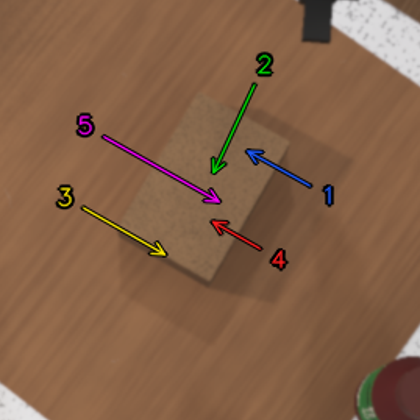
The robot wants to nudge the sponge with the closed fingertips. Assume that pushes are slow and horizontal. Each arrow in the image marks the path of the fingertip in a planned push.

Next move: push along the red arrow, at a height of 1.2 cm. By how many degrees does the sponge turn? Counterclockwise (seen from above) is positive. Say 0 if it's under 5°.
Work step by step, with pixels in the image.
The push goes from (260, 248) to (213, 222).
In the image, it goes mostly left.
The center of mass is at (203, 189).
The push's line passes below the center of mass.
Pushing left, below the center of mass, turns it clockwise.
Answer: -12
